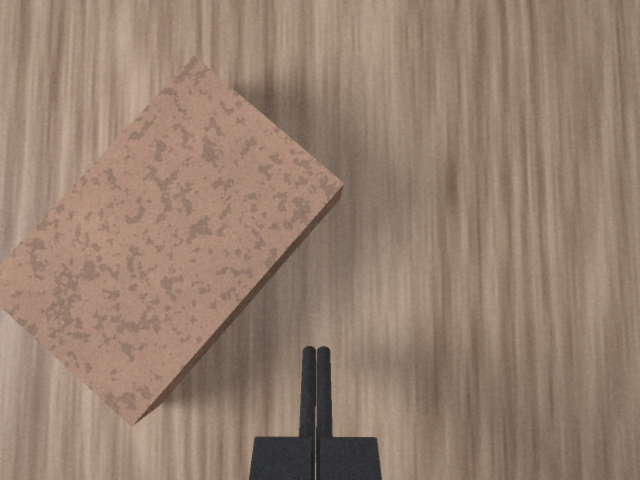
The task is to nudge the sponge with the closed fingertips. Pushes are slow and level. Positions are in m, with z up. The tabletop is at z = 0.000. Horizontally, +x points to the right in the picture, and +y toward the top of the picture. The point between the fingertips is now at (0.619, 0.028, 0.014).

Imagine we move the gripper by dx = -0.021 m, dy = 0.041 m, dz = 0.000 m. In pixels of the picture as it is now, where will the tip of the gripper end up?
(253, 234)

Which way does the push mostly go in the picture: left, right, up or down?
up

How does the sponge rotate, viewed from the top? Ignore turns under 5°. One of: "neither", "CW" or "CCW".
CCW

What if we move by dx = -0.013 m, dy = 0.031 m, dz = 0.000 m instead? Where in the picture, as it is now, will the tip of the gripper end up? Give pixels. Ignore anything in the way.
(277, 265)
